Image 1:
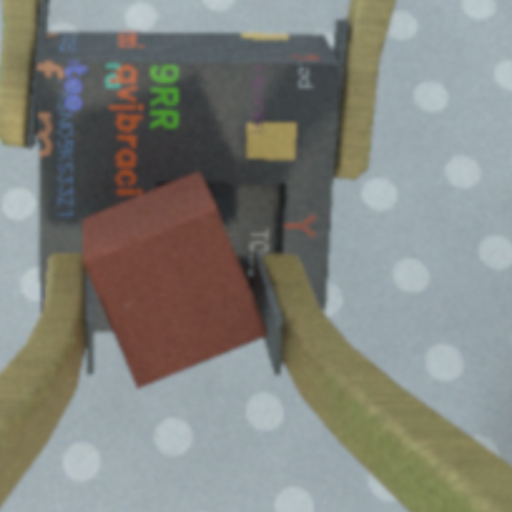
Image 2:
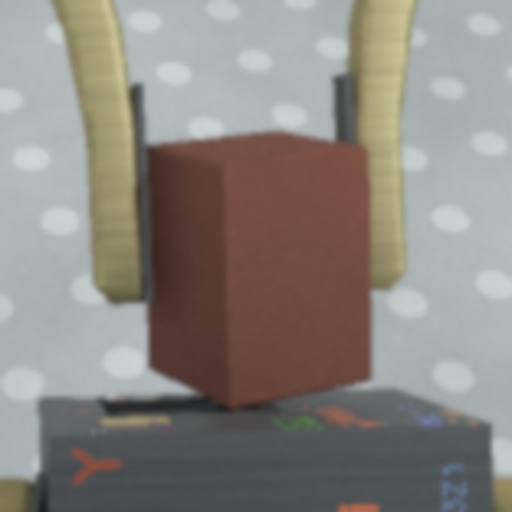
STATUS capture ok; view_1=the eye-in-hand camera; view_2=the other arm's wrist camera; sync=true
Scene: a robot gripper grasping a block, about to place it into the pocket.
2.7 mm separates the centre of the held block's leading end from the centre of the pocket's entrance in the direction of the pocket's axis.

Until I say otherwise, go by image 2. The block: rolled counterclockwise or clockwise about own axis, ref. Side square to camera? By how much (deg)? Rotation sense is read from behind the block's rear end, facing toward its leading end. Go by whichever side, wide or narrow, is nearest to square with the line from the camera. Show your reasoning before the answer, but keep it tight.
Across its leading end, its midline runs from [191, 390] to [323, 365]
Square to the camera, that would run from [181, 379] to [336, 376]
So it's rolled about 31° counterclockwise
Final answer: counterclockwise, 31 degrees

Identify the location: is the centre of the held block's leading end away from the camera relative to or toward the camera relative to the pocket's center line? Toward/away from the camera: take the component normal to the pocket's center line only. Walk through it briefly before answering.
Image 2: leading end at [258, 377], pocket at [187, 404]
Image 1: leading end at [165, 251], pocket at [219, 242]
Let g be the gap along the axis, d the offset away from image 2's camera, and s the offset to the right in image 2
s ≈ 7.9 mm
In image 2 it looks 2.8 mm out along the axis: 1.0 g + 0.09 d = 2.8
In image 1 it looks 0.2 mm out along the axis: 0.41 g + 0.88 d - 0.26 s = 0.2
Solving: g = 2.7 mm, d = 1.3 mm
Final answer: away

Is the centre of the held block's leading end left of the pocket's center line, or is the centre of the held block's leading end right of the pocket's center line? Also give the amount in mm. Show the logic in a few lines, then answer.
Leading end at [258, 377], pocket at [187, 404]
Gap along the axis ≈ 2.7 mm
Pushed straight in, it lands at [259, 402]
Its miss has a component of 71.8 px right
Scale that way ≈ 9.11 px/mm
Offset = 71.8 / 9.11 = 7.9 mm
Final answer: right, 7.9 mm

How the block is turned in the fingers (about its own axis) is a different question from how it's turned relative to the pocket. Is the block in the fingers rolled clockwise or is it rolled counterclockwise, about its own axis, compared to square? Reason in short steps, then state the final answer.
Across its leading end, its midline runs from [191, 390] to [323, 365]
Square in the fingers, that would run from [182, 382] to [334, 373]
So it's rolled about 23° counterclockwise
Final answer: counterclockwise

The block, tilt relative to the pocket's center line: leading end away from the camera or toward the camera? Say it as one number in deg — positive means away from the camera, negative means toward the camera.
11

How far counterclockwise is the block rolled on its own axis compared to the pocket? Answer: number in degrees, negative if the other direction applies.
23

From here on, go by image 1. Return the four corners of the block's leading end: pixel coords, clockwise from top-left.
[87, 220], [197, 175], [242, 282], [133, 327]

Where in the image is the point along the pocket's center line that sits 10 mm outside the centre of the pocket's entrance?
[223, 272]

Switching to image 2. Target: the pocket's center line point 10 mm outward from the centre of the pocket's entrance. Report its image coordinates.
[185, 312]

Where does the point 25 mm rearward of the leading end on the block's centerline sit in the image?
[252, 152]

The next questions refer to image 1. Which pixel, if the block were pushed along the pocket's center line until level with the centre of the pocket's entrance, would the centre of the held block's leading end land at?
[164, 243]
